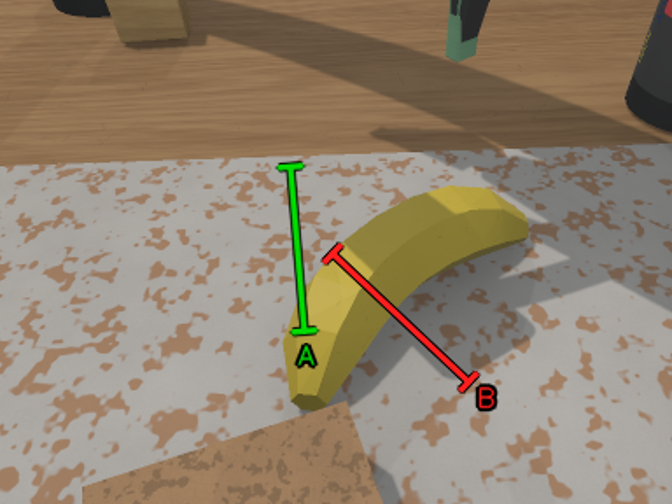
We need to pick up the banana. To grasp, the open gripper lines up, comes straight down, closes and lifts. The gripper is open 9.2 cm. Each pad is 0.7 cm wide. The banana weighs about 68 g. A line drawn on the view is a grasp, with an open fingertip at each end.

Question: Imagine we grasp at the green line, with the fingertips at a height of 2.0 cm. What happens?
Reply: A finger hits the banana on the way in.
